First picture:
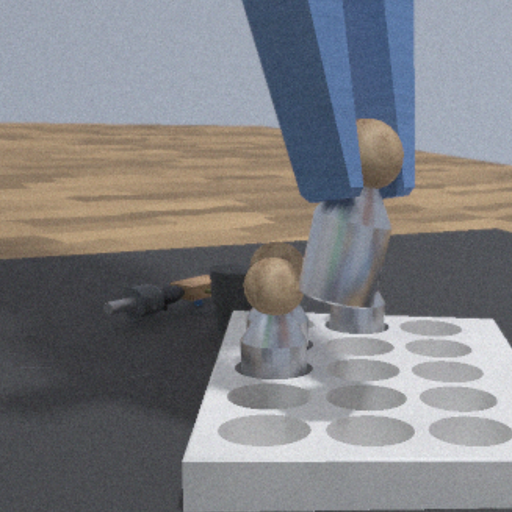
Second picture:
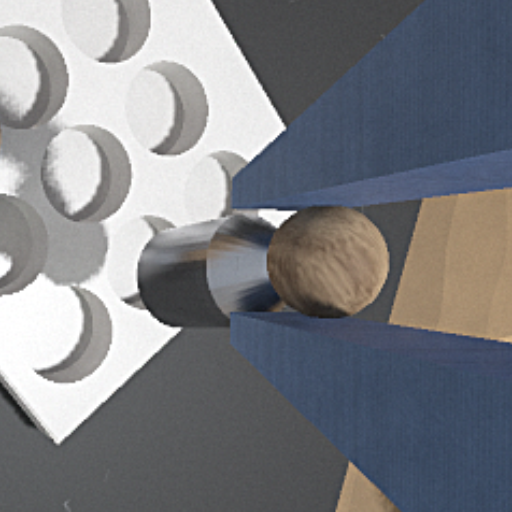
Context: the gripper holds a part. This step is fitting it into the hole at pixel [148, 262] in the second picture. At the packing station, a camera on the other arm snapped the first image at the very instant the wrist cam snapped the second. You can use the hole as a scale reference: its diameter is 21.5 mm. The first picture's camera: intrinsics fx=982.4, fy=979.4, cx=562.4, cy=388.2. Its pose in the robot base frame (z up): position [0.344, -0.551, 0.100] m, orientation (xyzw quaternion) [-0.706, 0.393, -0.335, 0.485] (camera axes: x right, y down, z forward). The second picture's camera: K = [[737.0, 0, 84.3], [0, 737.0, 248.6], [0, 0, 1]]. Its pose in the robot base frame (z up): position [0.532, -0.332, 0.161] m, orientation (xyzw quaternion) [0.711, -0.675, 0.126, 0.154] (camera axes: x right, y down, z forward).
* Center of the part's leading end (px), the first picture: [335, 298]
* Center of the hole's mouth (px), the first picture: [370, 430]
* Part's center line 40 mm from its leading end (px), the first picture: [373, 131]
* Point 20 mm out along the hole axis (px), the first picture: [373, 352]
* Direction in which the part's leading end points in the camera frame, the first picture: [-0.27, 0.94, 0.22]
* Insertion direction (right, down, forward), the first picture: [-0.09, 0.95, 0.30]
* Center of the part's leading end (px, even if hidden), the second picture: [176, 278]
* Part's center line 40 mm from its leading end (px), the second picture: [356, 258]
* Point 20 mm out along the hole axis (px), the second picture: [195, 269]
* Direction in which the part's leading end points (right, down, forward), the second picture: [-0.50, 0.10, 0.86]
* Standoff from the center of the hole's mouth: 31.4 mm
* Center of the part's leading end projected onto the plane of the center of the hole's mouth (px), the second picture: [104, 266]
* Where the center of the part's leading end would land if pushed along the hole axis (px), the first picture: [333, 421]
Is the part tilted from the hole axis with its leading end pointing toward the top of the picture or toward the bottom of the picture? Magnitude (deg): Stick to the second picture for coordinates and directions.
Down, 10 degrees
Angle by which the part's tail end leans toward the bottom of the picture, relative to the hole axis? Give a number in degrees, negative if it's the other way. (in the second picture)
-10
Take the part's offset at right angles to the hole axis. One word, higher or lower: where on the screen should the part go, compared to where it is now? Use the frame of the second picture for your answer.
higher
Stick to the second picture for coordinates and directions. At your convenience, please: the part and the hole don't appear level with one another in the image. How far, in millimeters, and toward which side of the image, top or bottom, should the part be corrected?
Toward the top, 2.2 mm
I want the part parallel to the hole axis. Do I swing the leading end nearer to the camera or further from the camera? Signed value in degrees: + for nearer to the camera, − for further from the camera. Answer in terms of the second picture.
-6
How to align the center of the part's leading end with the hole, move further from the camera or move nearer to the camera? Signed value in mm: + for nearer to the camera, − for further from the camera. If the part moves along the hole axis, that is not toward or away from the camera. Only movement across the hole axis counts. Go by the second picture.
-10.7
